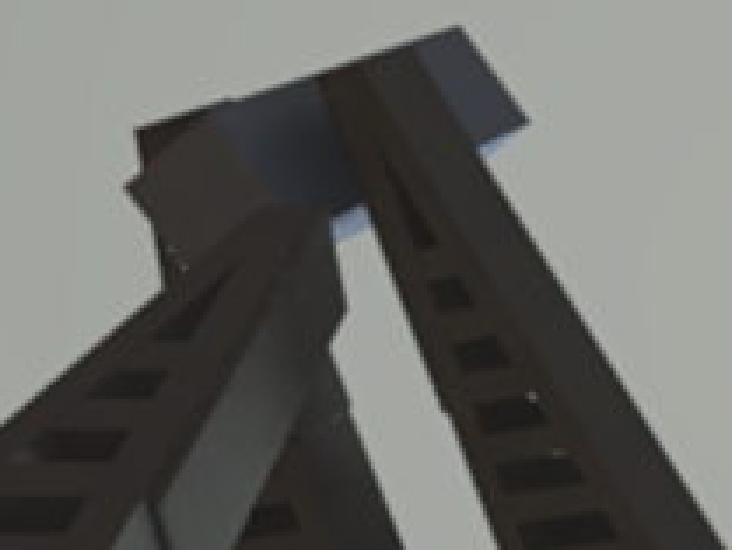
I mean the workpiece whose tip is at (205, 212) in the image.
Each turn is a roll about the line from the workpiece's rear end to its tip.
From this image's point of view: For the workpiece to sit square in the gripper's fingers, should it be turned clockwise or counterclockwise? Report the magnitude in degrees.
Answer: Clockwise, 20°
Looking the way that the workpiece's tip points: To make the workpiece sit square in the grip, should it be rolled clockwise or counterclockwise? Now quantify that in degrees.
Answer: Counterclockwise, 20°
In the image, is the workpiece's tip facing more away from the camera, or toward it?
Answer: Toward
